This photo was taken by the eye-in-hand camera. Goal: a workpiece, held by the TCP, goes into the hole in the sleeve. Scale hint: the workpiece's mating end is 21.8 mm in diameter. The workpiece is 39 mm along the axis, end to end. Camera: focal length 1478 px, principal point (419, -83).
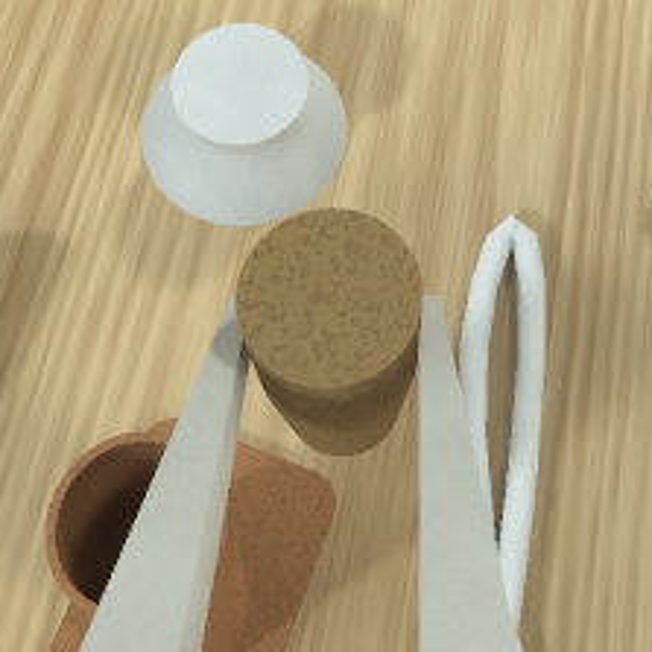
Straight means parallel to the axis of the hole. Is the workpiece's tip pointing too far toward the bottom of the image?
Yes
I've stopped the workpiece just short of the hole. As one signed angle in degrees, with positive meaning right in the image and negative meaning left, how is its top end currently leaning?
-3°
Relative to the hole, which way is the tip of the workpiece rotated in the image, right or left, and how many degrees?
Right, 3 degrees
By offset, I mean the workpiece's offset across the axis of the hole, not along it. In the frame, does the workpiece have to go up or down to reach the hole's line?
It has to go down in the frame.
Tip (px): (343, 397)
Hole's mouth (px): (137, 524)
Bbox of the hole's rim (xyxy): [55, 441, 217, 611]
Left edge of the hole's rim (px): (56, 523)
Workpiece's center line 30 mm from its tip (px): (333, 321)
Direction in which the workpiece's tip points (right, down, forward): [0.00, 0.59, 0.81]
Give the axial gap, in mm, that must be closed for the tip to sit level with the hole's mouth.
Hard to tell from nearly end-on: about 0 to 17 mm. A look from the side would settle it.
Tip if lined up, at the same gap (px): (136, 522)
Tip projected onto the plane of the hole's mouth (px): (343, 398)
